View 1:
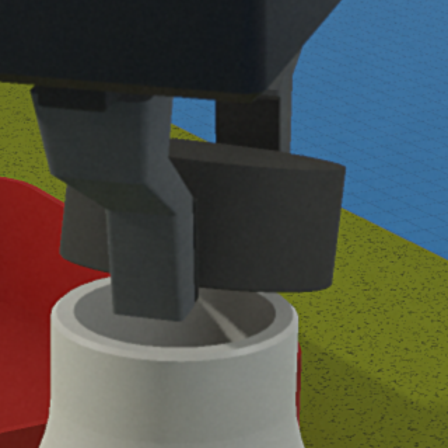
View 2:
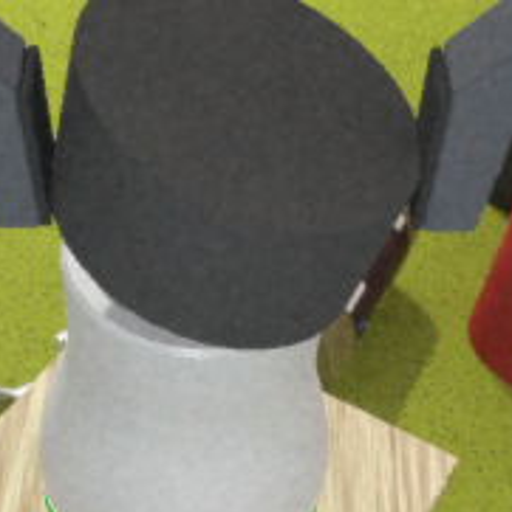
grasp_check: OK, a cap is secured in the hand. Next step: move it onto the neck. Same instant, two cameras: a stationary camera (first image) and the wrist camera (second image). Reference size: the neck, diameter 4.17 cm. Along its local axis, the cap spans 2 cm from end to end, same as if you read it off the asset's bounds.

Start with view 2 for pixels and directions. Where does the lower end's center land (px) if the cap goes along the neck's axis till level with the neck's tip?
[206, 266]
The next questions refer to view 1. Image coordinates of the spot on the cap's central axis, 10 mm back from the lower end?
[202, 209]
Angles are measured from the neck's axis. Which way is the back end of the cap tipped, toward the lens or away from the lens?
Away from the lens
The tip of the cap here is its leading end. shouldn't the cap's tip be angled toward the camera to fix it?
no
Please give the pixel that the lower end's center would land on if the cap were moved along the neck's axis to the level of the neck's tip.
[194, 310]
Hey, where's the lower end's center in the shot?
[195, 269]
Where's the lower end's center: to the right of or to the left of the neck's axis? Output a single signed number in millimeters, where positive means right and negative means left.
3.4
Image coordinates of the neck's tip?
[174, 310]
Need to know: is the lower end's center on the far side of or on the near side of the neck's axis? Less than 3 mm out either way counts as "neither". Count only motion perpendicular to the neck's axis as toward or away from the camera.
neither
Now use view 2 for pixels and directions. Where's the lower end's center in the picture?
[209, 223]
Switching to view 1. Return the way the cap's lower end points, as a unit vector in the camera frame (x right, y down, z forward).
[-0.11, 0.99, 0.12]
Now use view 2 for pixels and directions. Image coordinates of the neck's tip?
[198, 251]
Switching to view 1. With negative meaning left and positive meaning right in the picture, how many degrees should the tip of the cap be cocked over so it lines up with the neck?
5°
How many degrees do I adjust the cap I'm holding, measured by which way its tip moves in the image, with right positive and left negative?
5°
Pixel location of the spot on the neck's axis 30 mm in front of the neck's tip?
[177, 138]
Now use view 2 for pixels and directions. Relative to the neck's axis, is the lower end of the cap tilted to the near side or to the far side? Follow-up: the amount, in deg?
far side, 1°
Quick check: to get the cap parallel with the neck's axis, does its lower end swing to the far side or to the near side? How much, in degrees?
near side, 1°
